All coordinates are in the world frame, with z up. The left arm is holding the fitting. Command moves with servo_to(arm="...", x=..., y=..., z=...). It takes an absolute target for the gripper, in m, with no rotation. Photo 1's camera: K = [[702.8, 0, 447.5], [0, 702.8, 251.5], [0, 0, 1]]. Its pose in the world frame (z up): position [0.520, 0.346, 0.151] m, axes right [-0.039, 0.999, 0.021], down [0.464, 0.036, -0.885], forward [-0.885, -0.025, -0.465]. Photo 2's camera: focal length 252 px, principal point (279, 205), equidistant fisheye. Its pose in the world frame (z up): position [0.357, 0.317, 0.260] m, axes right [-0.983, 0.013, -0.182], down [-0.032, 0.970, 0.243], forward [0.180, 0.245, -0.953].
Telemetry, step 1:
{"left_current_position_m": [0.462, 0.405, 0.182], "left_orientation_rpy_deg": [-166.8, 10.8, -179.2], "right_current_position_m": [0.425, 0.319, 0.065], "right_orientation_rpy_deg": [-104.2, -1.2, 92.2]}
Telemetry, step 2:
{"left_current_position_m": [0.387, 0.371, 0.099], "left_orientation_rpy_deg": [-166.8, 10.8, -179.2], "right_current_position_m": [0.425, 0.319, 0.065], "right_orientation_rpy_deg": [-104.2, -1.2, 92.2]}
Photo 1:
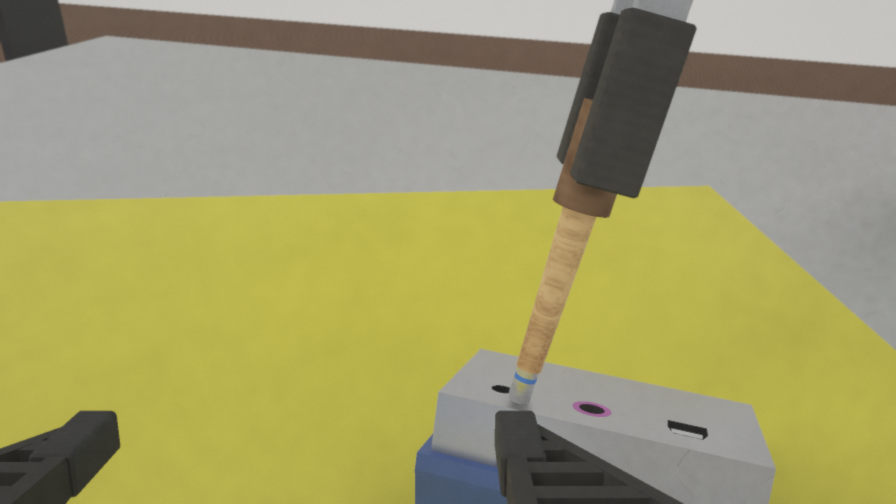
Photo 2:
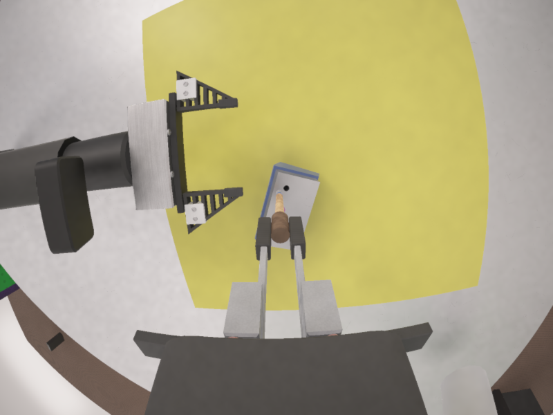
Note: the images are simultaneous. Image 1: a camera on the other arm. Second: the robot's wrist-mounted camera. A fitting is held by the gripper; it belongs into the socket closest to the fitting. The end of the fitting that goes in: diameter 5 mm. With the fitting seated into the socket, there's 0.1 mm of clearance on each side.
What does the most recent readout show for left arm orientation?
[-166.8, 10.8, -179.2]
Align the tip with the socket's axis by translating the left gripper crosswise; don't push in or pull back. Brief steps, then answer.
Now at [0.387, 0.371, 0.099]
Move by [-0.006, -0.003, -0.002]
x: 0.387 - 0.006 = 0.381
y: 0.371 - 0.003 = 0.368
z: 0.099 - 0.002 = 0.097
=> servo_to(arm="left", x=0.381, y=0.368, z=0.097)
